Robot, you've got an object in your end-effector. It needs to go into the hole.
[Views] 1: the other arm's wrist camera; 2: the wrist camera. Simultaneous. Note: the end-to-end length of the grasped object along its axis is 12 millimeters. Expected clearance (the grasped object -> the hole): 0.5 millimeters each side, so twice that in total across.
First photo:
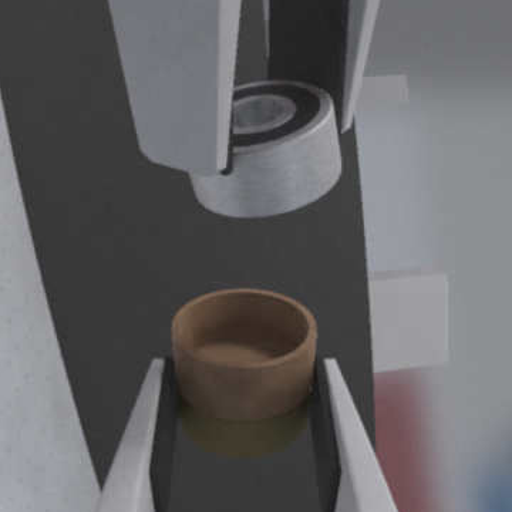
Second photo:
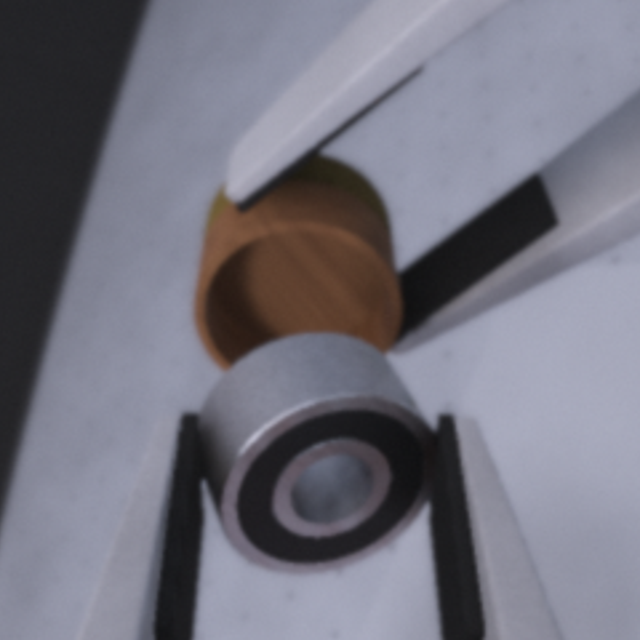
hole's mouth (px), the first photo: [244, 324]
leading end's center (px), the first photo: [267, 173]
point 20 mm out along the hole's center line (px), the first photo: [244, 232]
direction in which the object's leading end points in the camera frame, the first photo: [0.21, 0.58, 0.78]
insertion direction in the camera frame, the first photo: [0.00, 0.75, 0.66]
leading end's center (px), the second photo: [300, 425]
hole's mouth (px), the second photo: [297, 313]
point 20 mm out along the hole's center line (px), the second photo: [295, 398]
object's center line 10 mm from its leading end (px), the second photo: [328, 481]
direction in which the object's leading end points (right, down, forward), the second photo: [-0.30, -0.66, 0.69]
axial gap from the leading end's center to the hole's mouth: 3.3 cm
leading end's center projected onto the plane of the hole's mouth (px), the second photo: [302, 279]
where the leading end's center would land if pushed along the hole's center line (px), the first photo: [262, 336]

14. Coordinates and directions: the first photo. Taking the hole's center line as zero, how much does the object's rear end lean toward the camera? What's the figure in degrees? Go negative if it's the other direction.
13

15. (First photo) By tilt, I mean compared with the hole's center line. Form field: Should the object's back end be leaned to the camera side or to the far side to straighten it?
The back end should be leaned 13° to the far side.

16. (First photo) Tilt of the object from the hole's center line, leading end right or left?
right

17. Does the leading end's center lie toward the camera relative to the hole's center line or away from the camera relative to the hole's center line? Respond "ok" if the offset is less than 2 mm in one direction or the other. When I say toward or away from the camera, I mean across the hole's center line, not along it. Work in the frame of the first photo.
toward

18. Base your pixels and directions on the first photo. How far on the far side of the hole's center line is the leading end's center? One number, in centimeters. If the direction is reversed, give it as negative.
-0.4

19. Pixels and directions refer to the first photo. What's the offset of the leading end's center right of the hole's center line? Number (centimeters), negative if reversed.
0.4

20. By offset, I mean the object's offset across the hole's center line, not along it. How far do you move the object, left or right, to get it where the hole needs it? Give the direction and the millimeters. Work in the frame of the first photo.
4 mm left

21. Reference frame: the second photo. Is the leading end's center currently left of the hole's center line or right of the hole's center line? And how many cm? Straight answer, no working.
right, 0.1 cm
